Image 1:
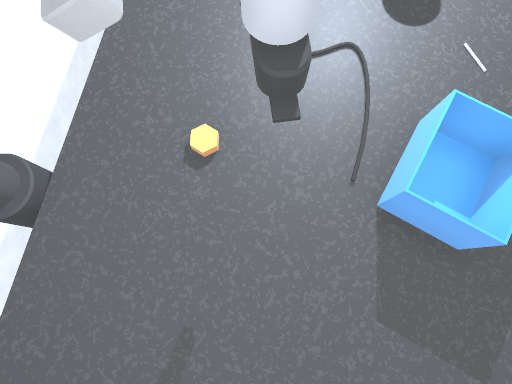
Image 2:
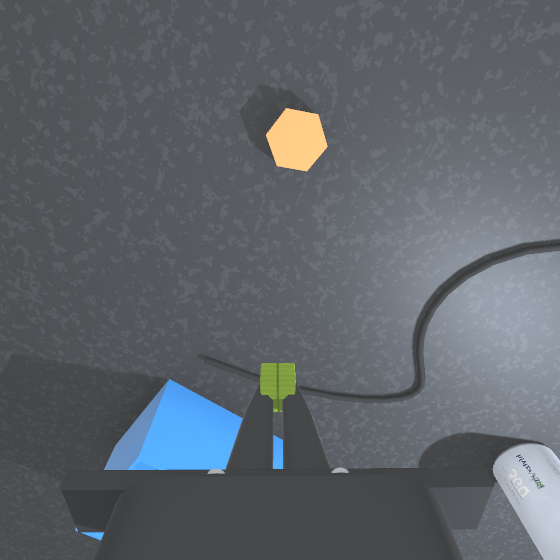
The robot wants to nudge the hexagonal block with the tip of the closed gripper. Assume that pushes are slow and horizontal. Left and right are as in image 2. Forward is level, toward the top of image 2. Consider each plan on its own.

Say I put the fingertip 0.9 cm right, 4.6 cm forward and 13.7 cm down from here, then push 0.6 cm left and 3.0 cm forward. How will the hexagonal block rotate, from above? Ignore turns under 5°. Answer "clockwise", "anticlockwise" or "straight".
clockwise

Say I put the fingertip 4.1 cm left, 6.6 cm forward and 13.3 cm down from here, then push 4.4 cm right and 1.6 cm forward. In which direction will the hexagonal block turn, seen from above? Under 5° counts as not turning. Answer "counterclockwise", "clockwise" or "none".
none

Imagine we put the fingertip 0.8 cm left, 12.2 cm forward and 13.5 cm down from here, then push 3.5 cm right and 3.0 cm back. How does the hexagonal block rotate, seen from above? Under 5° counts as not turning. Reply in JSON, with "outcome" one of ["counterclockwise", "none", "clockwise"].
{"outcome": "clockwise"}

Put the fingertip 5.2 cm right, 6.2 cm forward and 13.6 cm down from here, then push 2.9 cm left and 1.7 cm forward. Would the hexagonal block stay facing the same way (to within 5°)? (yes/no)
yes

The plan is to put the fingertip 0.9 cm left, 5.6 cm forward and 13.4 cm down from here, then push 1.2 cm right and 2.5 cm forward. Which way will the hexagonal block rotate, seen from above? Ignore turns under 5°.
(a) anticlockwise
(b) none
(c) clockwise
c

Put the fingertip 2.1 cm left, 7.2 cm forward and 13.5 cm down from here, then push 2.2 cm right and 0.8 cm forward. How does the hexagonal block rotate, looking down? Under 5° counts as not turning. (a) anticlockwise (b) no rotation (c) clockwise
b
